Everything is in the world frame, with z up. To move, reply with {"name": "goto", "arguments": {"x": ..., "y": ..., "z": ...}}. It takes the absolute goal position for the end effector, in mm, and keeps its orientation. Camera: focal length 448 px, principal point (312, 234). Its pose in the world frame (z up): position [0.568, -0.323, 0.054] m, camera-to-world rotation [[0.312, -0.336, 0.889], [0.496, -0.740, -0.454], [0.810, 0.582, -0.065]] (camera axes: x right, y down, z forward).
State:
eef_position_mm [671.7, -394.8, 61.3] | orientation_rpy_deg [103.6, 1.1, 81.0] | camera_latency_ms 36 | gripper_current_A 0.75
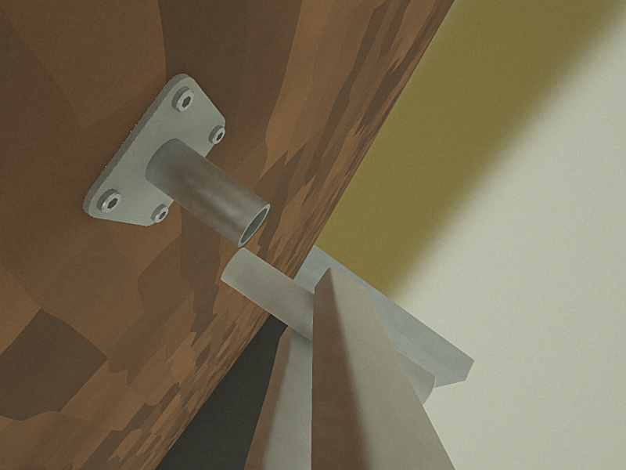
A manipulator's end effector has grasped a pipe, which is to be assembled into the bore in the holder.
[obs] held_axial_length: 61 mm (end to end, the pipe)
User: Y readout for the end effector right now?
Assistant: -394.8 mm
